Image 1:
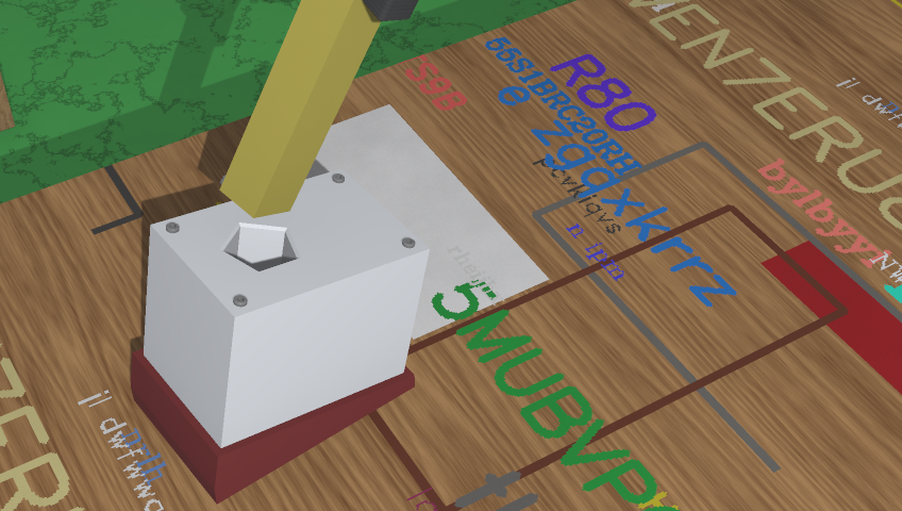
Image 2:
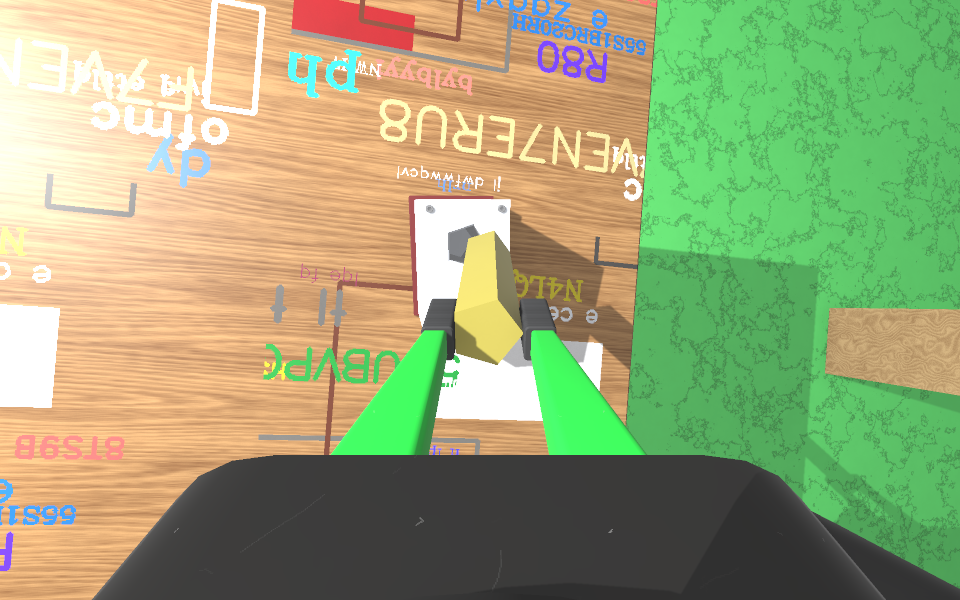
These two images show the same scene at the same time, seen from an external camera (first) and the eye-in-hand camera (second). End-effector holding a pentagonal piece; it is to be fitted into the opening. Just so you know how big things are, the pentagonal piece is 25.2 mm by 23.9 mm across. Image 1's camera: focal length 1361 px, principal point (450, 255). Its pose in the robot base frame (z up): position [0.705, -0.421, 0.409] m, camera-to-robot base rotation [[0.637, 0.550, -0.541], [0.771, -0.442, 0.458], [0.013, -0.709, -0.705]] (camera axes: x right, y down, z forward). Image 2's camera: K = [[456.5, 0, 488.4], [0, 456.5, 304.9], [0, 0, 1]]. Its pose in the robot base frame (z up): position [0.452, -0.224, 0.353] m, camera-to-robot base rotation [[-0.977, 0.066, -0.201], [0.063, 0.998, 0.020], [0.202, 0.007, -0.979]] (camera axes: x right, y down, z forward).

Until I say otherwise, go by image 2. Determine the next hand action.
Tilt the pentagonal piece's back end 12° right and 9° up in the image, pivoting on its tip. Shift the pentagonal piece 9 mm left and 2 mm up in the image. Then push it straight in.
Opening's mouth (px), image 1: (261, 245)
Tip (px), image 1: (255, 193)
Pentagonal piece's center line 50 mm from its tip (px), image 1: (306, 82)
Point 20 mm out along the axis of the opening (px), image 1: (266, 198)
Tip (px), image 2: (487, 251)
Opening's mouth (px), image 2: (467, 246)
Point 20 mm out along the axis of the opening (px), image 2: (473, 249)
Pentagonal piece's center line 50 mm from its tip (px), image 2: (486, 278)
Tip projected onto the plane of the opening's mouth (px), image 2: (481, 249)
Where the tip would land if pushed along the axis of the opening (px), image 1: (251, 230)
